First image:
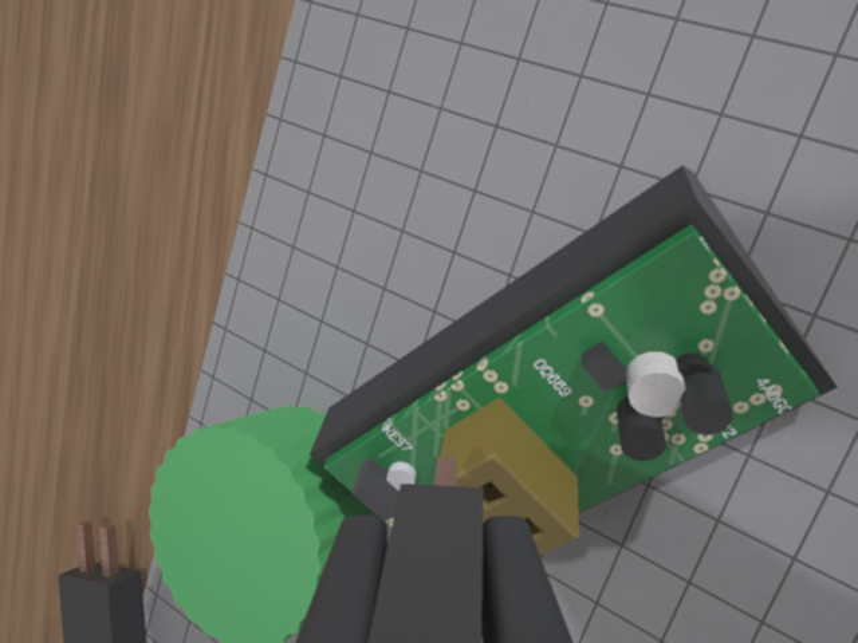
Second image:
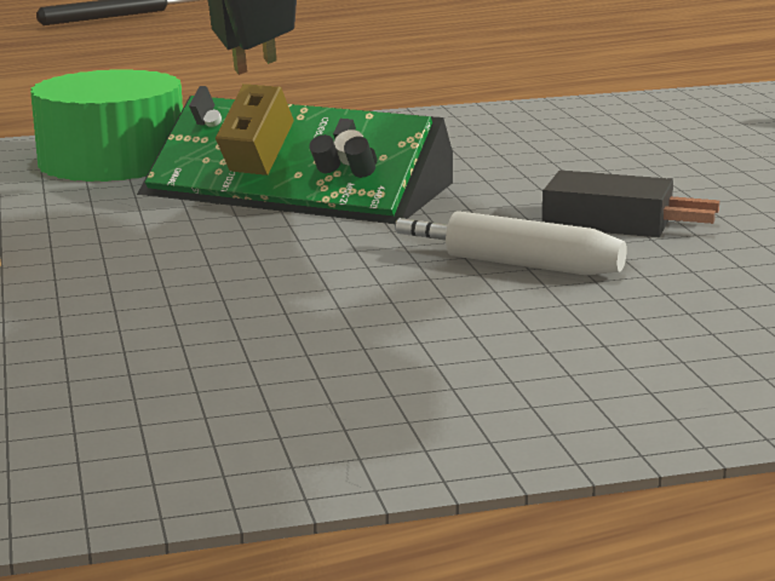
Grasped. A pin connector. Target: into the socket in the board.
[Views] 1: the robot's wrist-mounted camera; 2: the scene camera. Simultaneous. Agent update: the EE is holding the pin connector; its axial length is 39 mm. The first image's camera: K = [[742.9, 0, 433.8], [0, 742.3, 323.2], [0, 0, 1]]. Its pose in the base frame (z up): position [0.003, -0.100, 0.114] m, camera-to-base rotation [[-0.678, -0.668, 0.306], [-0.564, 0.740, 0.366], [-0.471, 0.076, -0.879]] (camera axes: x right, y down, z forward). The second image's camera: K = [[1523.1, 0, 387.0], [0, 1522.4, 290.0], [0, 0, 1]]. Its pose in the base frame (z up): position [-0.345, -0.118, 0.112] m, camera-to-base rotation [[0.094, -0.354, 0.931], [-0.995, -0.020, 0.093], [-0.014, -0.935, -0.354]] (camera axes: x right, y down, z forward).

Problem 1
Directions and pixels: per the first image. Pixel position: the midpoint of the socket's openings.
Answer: (507, 513)
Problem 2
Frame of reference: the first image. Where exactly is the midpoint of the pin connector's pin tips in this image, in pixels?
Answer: (446, 492)
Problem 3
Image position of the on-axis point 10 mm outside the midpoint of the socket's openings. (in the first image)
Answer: (502, 572)
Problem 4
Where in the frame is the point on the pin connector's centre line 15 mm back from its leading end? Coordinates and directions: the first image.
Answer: (438, 570)
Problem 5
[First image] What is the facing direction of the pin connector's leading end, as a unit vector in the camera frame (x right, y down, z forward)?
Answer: [0.07, -0.35, 0.93]
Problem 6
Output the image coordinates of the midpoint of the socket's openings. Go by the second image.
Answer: (247, 111)
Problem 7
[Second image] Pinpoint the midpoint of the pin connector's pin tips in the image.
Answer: (255, 65)
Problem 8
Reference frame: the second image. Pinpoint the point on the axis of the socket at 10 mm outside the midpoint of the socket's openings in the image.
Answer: (235, 81)
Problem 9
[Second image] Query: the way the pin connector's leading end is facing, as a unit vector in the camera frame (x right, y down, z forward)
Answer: [0.01, 0.66, 0.75]
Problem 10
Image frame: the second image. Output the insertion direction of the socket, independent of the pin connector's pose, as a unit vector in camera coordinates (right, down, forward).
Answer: [0.22, 0.61, 0.76]
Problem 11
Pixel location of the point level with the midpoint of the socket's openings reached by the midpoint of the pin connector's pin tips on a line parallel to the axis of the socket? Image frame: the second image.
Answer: (261, 79)
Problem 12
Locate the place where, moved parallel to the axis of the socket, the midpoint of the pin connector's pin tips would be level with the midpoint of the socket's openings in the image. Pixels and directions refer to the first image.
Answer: (450, 467)
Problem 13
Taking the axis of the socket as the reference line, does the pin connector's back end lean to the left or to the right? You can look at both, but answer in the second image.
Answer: Right
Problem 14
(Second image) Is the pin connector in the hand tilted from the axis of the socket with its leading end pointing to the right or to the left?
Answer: Left
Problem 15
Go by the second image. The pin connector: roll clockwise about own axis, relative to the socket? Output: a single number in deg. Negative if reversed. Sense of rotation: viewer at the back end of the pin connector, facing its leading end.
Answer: 41
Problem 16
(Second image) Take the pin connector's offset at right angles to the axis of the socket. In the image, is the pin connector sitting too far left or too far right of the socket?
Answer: Right
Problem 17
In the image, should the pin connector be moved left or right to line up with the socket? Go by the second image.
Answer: Left
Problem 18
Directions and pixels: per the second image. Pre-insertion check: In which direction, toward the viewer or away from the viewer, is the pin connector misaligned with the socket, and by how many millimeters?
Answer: Away from the viewer, 9 mm
